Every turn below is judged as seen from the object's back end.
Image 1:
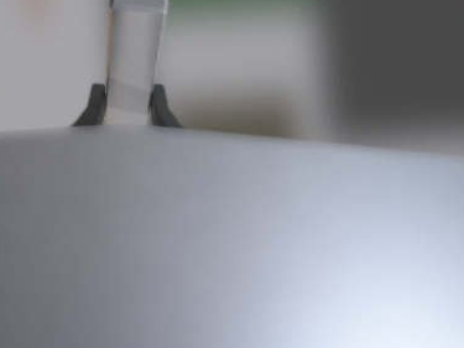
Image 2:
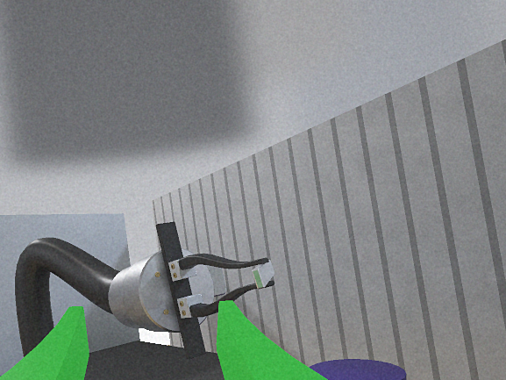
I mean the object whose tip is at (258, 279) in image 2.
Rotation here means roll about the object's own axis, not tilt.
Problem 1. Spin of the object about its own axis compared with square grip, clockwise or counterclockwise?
Clockwise
